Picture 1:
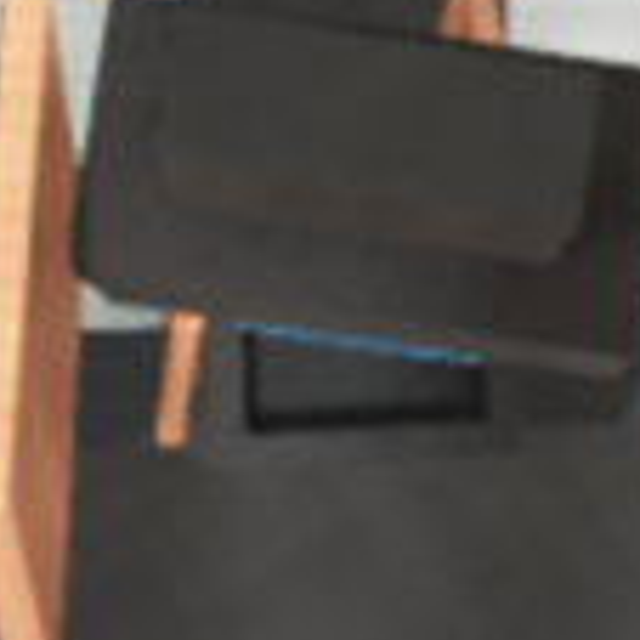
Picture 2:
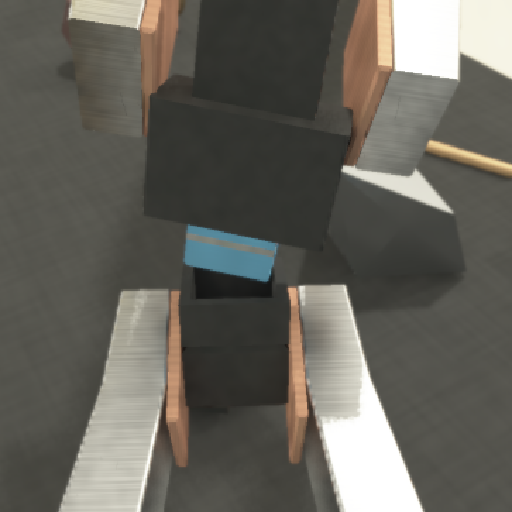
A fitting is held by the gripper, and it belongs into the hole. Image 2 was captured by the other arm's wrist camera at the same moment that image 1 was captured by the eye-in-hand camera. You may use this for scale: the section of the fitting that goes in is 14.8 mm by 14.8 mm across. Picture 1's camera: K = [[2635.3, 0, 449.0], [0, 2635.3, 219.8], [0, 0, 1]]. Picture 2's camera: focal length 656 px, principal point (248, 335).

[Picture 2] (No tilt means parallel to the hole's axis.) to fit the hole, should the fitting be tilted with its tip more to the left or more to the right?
right

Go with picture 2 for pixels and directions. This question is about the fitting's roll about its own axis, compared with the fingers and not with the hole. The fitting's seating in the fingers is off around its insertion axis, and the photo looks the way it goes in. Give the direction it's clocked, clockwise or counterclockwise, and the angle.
clockwise, 9°

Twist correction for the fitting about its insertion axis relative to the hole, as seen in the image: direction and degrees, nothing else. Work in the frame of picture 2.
counterclockwise 11°

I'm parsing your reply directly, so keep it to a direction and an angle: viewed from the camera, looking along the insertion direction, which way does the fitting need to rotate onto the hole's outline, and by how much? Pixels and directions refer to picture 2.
counterclockwise 11°

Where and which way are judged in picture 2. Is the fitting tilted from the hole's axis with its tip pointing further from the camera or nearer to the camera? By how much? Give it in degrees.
5 degrees further

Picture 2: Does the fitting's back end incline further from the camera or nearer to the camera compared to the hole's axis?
nearer

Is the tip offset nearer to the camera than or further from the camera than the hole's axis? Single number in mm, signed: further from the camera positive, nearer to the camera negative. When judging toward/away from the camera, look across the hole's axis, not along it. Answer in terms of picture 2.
-4.9
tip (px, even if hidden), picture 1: (377, 227)
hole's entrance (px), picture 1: (364, 306)
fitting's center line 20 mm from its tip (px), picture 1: (378, 188)
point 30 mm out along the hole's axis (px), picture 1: (450, 308)
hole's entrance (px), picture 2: (233, 279)
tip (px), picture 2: (233, 254)
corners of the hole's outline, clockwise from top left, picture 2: (193, 263), (272, 261), (278, 297), (190, 299)
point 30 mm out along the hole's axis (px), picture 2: (229, 118)
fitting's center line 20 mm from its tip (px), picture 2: (249, 146)
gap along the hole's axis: 7.2 mm
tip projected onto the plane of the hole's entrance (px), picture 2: (234, 290)
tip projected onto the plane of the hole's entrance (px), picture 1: (360, 230)

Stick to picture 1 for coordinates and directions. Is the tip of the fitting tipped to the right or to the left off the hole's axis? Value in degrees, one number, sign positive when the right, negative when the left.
9
